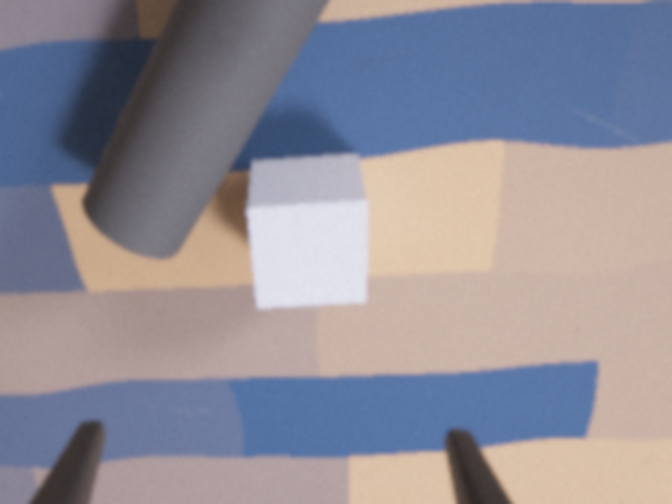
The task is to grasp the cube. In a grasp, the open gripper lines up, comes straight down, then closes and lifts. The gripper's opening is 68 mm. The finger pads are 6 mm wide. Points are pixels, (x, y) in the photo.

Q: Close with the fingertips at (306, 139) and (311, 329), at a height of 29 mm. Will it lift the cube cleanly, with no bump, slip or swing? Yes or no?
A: Yes
